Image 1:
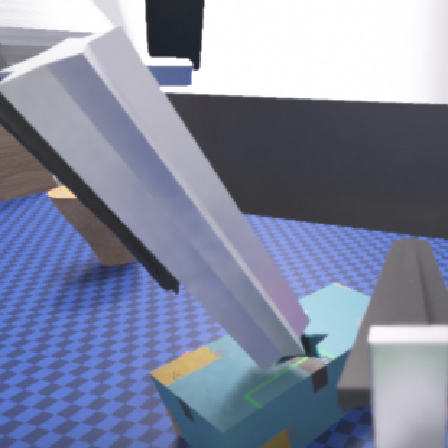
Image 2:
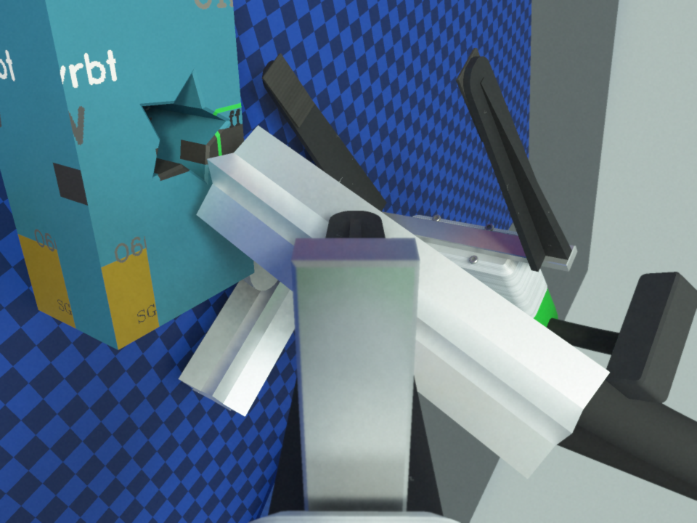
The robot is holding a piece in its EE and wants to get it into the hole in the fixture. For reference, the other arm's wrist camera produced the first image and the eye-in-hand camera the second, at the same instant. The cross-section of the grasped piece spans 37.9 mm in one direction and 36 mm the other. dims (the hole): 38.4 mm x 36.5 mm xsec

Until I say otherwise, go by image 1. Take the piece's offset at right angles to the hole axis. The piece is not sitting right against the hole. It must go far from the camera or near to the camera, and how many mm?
Far from the camera, by 14.6 mm.

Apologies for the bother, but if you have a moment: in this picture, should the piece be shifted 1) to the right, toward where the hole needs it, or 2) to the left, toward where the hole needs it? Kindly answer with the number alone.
1

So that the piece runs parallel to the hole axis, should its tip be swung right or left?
Left

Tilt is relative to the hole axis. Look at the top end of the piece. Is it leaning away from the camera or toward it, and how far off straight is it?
Toward the camera, 12 degrees

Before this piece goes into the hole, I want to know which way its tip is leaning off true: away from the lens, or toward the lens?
Away from the lens

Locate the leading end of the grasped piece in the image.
(281, 341)

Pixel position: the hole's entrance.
(296, 344)

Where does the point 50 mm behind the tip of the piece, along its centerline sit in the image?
(229, 276)

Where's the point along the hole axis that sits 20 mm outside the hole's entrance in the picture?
(291, 316)

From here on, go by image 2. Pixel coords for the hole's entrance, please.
(187, 132)

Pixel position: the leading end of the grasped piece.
(235, 175)

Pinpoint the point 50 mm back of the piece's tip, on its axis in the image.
(341, 254)

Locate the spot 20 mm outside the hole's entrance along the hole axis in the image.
(229, 141)

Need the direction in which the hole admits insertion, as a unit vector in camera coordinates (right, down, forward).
[-0.83, -0.25, 0.50]

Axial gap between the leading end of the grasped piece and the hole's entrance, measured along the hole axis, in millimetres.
13.8 mm

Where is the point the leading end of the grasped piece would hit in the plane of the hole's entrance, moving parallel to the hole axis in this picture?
(207, 168)

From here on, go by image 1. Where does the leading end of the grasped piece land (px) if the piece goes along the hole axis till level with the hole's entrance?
(285, 361)

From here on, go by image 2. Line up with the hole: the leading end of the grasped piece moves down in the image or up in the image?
Up

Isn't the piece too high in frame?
No
